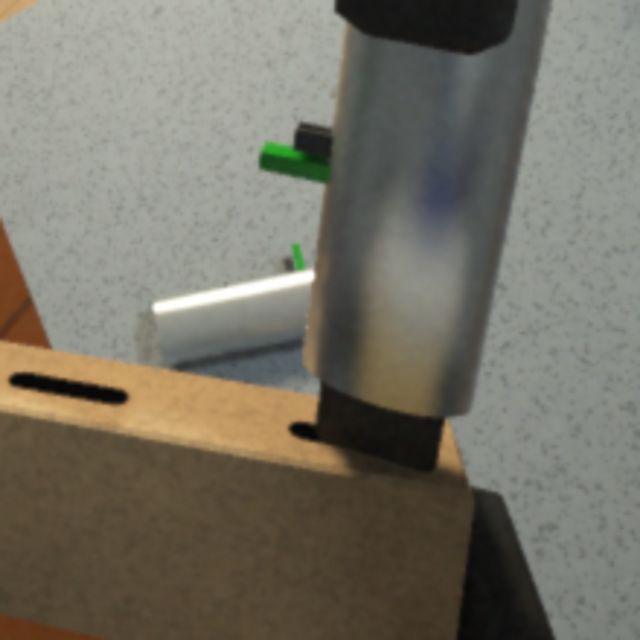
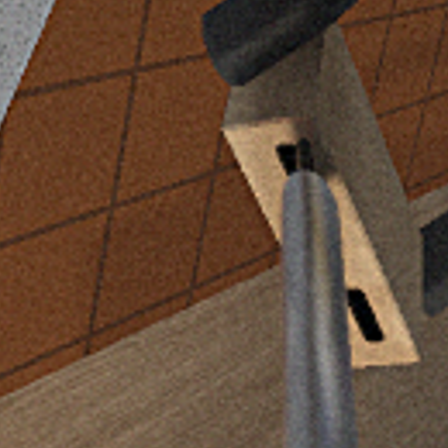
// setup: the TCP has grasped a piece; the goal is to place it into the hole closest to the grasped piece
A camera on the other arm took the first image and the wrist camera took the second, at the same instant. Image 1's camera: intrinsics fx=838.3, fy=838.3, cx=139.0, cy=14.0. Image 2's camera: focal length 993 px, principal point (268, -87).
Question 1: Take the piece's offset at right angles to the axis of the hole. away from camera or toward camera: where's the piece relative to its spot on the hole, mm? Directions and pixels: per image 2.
toward camera, 3 mm
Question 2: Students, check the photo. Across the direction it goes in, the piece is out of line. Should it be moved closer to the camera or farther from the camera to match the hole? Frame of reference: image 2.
Farther
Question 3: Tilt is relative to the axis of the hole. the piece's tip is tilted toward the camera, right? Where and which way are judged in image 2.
no
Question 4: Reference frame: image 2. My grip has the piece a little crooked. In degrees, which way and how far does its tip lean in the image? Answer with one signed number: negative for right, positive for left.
7.8°
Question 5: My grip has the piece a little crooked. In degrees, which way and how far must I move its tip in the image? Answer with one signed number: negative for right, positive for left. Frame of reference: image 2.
-7.8°
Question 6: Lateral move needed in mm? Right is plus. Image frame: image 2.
-1 mm
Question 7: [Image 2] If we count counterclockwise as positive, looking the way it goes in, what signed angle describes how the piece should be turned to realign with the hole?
10.2°
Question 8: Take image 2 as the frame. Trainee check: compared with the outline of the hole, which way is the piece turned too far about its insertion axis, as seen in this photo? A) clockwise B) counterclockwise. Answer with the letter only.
A
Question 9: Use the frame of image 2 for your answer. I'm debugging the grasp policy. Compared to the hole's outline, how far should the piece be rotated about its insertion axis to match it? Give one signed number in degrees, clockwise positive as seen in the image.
-10.2°
